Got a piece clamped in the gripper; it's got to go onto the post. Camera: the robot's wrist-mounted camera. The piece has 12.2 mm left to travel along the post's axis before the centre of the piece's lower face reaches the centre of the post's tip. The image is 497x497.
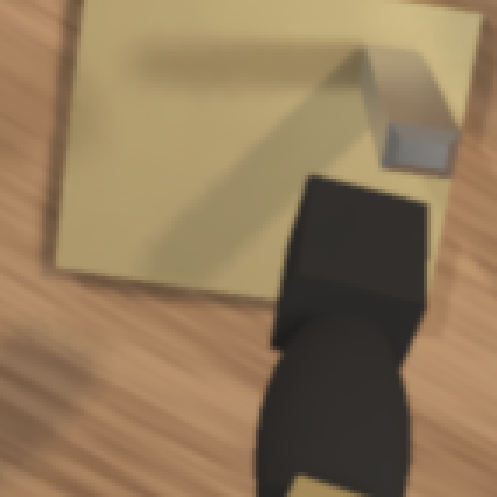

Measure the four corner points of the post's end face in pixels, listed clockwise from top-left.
(400, 138), (448, 145), (444, 169), (395, 162)
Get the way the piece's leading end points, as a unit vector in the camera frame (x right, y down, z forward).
[0.09, -0.53, 0.84]
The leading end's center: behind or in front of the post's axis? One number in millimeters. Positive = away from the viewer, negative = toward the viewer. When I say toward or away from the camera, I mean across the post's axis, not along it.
4.1
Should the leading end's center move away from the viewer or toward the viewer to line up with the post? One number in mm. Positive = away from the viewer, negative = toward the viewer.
-4.1
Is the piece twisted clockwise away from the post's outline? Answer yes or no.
Yes
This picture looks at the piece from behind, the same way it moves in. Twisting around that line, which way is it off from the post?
Clockwise.
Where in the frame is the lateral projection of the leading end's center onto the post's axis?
(431, 178)
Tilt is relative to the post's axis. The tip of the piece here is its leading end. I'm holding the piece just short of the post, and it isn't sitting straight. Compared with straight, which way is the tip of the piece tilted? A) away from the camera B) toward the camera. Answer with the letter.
B
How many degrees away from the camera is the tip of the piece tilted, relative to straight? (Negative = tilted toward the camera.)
-16°
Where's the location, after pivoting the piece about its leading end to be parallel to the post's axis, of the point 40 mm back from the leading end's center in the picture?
(376, 341)
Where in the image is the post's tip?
(422, 154)
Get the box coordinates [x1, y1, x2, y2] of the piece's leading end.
[285, 171, 431, 275]
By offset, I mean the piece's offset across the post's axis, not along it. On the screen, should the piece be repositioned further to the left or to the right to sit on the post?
It should be repositioned further to the right.
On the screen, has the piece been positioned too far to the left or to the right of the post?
It has been positioned too far to the left.
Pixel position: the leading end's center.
(357, 224)
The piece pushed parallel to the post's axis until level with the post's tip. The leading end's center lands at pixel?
(352, 198)
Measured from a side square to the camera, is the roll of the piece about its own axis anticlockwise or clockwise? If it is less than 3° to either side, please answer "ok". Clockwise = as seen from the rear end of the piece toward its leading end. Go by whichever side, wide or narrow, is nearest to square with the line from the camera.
Clockwise
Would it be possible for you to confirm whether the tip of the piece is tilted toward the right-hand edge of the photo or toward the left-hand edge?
It is tilted toward the right-hand edge.
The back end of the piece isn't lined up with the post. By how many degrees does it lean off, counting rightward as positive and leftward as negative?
-11°
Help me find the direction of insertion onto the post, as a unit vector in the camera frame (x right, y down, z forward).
[-0.02, -0.24, 0.97]
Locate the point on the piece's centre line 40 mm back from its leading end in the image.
(335, 426)
